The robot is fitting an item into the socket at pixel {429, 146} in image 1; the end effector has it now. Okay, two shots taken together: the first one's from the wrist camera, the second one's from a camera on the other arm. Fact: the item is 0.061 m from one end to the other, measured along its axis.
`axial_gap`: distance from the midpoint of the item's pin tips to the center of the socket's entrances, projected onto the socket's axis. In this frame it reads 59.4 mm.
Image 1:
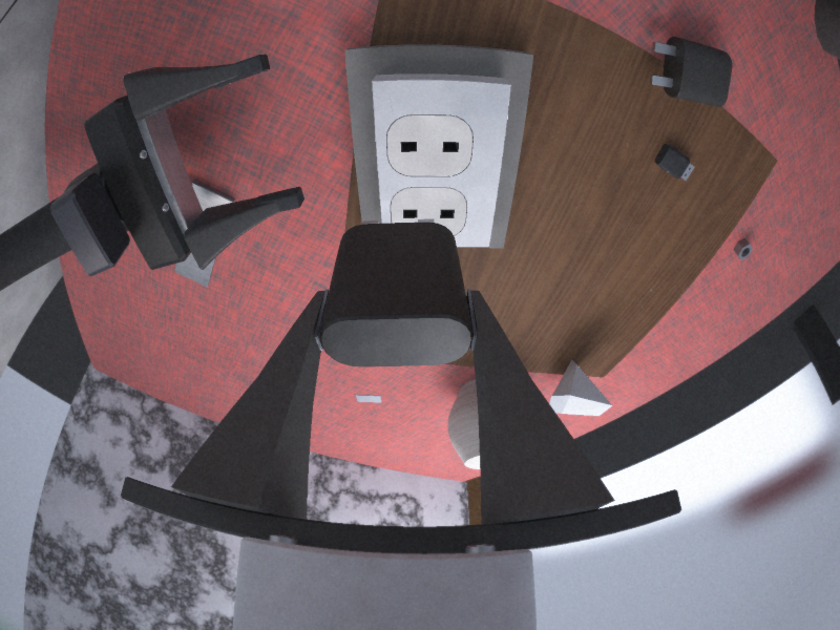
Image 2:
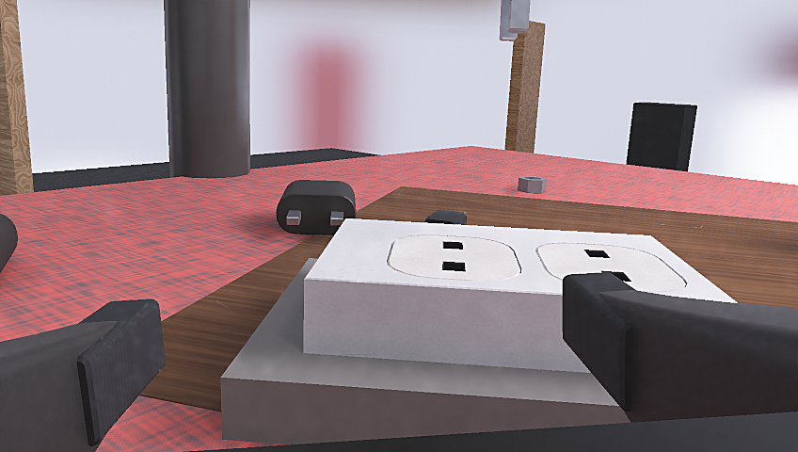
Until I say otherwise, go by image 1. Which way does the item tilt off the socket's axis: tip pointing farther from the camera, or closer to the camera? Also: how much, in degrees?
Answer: 1° farther
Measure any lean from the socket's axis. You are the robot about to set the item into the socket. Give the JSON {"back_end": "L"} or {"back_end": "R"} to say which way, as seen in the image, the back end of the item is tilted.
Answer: {"back_end": "R"}
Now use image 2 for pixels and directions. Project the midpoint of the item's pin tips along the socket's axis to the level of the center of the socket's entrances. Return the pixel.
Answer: (493, 272)
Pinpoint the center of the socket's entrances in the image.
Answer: (453, 255)
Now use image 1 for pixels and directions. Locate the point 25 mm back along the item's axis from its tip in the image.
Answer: (397, 261)
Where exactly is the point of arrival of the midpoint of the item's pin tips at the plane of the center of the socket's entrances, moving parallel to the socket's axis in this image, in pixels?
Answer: (403, 164)
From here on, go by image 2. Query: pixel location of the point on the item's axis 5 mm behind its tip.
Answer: (513, 14)
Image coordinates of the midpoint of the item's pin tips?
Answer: (512, 36)
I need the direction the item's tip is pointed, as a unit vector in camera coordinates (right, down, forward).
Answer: [-0.02, 0.98, 0.20]
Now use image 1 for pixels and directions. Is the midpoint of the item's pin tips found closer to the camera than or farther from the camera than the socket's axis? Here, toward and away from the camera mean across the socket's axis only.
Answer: farther
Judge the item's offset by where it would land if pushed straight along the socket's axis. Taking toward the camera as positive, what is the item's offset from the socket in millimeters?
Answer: -10.5 mm
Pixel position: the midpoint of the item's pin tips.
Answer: (398, 223)
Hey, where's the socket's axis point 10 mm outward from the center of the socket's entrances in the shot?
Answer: (430, 153)
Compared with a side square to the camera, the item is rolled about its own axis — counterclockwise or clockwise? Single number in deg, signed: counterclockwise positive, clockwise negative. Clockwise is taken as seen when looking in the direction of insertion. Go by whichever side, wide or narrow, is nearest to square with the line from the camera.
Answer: 4
